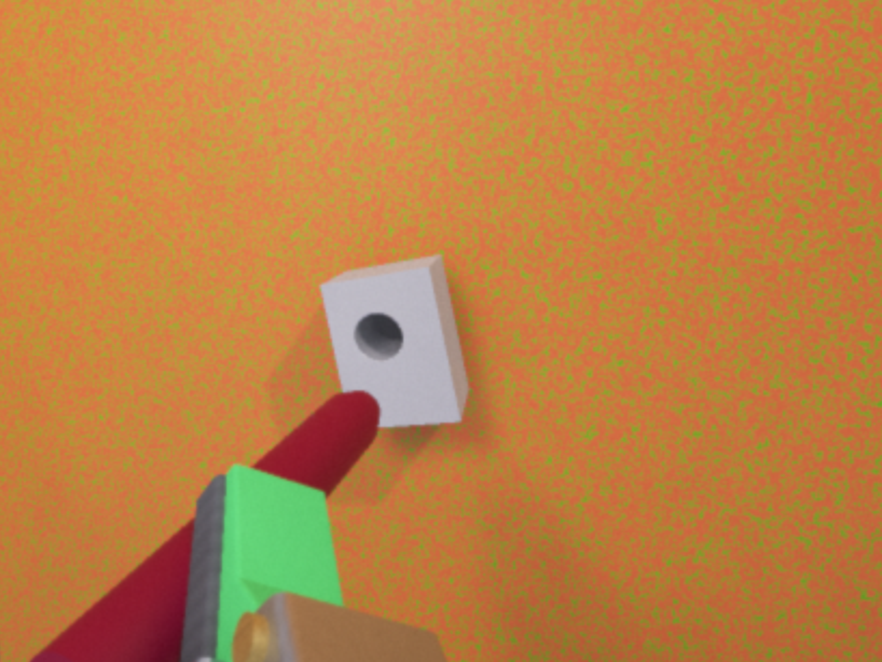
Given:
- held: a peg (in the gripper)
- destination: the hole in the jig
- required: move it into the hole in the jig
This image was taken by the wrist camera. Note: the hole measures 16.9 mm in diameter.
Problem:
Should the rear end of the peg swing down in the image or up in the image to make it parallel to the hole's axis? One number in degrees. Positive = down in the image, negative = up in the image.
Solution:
-2
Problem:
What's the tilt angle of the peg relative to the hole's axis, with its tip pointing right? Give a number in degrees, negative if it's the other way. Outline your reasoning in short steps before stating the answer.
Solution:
Tip at x=361, y=408
50 mm back along its center line: x=260, y=513
If it were straight, that would be at x=290, y=513
The difference has a component of 31.3 px left
At about 5.73 px/mm, that's 31.3 / 5.73 = 5.5 mm
Its rear end leans asin(5.5 / 50) = 6° that way, so its tip points right
Final answer: 6
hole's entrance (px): x=378, y=337
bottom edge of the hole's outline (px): x=377, y=360
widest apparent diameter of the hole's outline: 50 px
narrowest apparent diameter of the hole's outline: 46 px
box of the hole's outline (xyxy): [354, 313, 402, 361]
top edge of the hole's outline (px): x=378, y=313
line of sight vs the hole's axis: 19°
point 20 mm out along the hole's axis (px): x=365, y=352
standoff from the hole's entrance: 68.9 mm
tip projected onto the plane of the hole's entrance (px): x=409, y=339
